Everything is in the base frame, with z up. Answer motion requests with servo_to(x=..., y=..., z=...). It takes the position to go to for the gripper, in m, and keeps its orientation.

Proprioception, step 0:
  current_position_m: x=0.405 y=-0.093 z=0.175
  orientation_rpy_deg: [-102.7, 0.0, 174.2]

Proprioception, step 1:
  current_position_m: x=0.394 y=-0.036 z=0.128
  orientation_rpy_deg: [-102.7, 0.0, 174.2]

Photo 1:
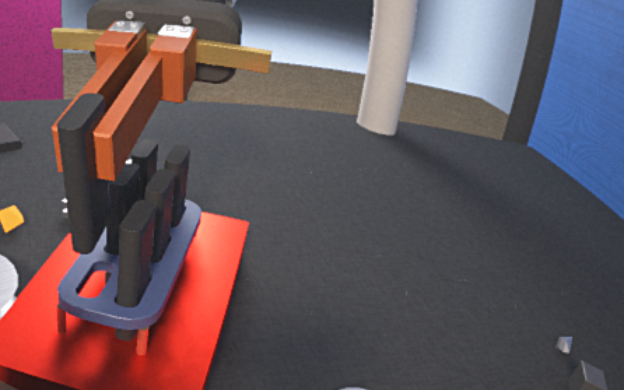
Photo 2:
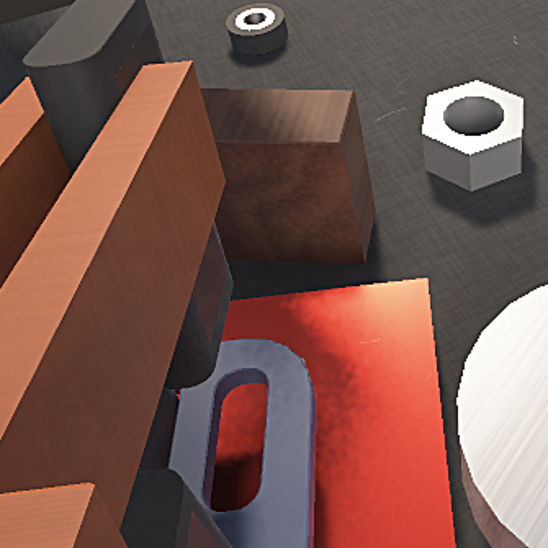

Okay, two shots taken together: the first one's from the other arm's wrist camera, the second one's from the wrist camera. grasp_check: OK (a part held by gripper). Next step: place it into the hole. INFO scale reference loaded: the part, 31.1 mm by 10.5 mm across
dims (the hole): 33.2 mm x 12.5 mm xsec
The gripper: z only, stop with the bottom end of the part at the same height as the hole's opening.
servo_to(x=0.394, y=-0.036, z=0.096)
